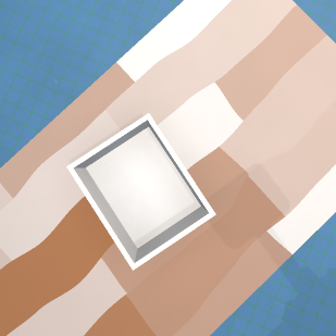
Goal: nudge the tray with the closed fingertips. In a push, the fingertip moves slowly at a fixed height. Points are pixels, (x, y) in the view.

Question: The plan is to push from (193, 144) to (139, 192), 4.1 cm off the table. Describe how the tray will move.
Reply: It slides along with almost no turn.
